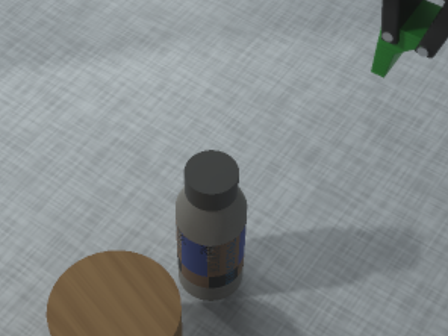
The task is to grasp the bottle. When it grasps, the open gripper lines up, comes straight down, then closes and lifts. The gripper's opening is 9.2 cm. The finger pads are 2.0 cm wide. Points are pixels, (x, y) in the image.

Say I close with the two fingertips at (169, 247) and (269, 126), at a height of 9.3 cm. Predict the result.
It's held firmly, and lifts cleanly.
